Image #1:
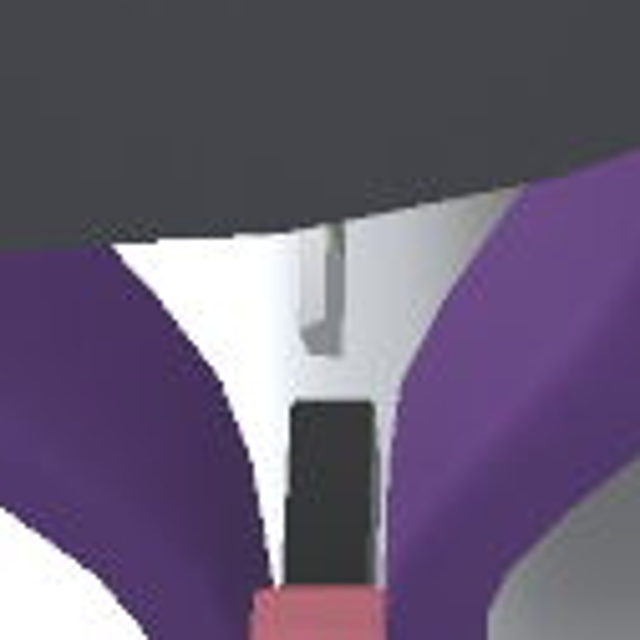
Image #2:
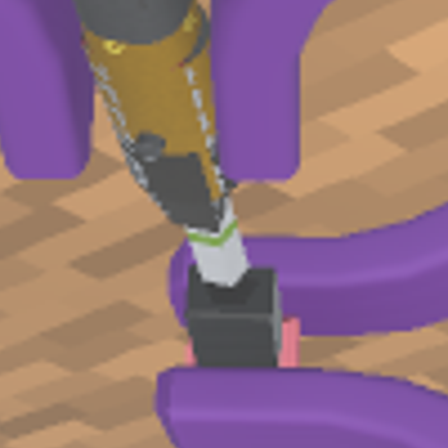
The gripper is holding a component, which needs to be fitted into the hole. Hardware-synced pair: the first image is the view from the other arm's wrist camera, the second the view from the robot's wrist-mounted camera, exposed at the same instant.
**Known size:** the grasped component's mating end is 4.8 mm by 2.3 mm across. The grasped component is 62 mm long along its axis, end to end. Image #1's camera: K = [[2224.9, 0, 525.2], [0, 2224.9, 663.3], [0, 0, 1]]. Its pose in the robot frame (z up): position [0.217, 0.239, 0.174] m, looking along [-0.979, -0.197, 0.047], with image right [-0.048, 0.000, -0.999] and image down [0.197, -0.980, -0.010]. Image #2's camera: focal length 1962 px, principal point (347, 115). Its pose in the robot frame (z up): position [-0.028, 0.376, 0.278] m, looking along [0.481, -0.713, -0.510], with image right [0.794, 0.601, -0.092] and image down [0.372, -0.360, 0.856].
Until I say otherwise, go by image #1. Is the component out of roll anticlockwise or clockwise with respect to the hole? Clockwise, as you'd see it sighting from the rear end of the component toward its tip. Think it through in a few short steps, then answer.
Across its tip, its midline runs from (303, 343) to (333, 338)
Matched to the hole, that would run from (302, 341) to (334, 340)
So it's rolled about 12° clockwise
Answer: clockwise

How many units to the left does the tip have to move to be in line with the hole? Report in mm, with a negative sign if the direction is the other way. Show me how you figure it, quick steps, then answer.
Tip at (318, 341), hole at (337, 430)
Gap along the axis ≈ 7.7 mm
Pushed straight in, it lands at (313, 431)
Its miss has a component of 23.7 px to the left
Scale that way ≈ 14.4 px/mm
Offset = 23.7 / 14.4 = 1.6 mm
Answer: -1.6

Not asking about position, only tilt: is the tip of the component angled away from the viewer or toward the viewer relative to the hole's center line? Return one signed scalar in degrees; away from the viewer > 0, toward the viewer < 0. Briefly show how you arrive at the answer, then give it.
Tip at (318, 341)
10 mm back along its center line: (321, 232)
If it were straight, that would be at (324, 228)
The difference has a component of 4.1 px away from the viewer
At about 8.48 px/mm, that's 4.1 / 8.48 = 0.5 mm
Its rear end leans asin(0.5 / 10) = 3° that way, so its tip points toward the viewer
Answer: -3

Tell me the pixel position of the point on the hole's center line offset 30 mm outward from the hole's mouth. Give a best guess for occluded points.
(352, 96)

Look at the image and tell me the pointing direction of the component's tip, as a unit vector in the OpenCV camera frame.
[0.02, 0.87, -0.49]

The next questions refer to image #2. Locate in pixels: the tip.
(221, 273)

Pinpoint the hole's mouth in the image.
(229, 290)

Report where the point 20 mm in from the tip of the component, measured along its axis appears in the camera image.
(192, 180)

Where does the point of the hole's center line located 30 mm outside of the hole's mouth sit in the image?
(204, 146)

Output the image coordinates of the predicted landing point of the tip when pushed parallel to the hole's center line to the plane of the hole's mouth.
(227, 305)

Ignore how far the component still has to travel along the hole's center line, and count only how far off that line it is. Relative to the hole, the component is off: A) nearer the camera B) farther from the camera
A

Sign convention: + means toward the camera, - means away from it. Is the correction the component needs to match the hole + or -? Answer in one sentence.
The correction is -.
